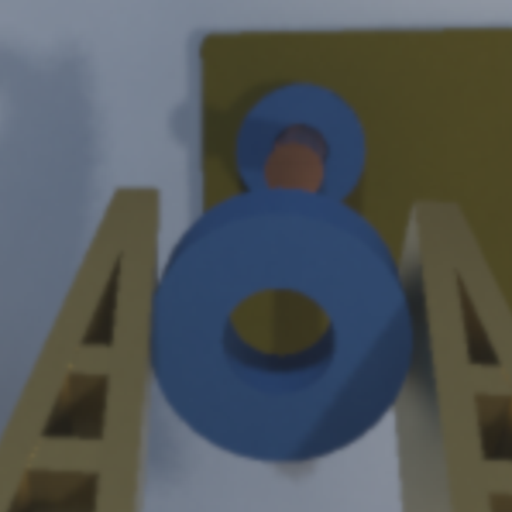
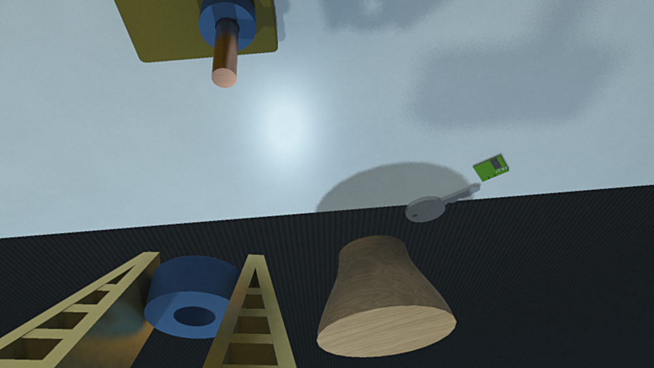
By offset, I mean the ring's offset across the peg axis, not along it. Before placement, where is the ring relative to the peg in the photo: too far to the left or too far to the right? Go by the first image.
It's too far to the right.
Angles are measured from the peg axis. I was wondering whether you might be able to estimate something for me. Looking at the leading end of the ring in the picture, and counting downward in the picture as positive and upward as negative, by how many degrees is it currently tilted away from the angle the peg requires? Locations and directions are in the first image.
-6°
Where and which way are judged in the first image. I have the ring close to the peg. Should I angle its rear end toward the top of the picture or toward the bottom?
Top
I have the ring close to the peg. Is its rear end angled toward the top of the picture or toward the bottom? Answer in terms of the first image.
Bottom
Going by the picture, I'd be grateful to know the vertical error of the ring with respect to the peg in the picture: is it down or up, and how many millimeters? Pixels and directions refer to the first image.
Down, 2.7 mm
